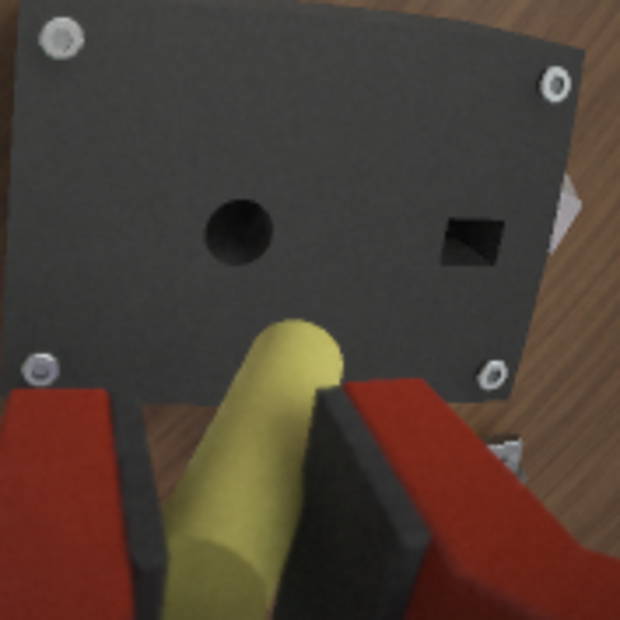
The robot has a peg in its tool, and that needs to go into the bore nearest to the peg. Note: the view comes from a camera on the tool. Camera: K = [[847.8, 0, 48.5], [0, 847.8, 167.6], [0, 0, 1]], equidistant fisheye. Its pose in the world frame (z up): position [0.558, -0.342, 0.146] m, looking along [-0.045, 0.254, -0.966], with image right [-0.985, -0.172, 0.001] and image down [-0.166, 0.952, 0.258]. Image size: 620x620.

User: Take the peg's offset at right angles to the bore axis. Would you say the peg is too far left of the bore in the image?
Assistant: Yes
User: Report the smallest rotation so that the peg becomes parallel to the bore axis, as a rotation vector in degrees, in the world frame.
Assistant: [4, -25, 0]
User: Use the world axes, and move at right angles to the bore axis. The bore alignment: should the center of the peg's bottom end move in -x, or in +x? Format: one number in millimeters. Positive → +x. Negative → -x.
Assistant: -2
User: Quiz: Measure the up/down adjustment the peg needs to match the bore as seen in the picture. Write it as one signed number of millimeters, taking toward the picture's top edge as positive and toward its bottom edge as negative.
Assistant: +1 mm
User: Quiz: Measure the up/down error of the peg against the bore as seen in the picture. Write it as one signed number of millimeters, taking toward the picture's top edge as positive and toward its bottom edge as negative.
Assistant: -1 mm
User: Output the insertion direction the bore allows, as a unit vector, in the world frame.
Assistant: [0.00, 0.00, -1.00]
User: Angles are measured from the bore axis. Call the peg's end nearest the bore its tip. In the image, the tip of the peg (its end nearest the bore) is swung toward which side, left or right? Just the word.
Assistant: right
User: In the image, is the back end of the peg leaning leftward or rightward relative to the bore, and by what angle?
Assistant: Leftward, 25°
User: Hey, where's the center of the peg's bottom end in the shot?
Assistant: x=295, y=364
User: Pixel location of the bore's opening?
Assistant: x=239, y=233
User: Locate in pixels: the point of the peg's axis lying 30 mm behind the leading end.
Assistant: x=212, y=558
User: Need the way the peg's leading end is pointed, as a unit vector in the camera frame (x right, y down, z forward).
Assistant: [0.43, -0.23, 0.87]
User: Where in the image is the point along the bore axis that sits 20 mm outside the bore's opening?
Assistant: x=276, y=291
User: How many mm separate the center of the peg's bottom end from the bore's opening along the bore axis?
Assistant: 35 mm
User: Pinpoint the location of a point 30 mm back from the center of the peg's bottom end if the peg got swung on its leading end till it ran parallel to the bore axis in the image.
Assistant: x=406, y=569
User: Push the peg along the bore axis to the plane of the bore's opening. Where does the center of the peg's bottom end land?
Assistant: x=224, y=239
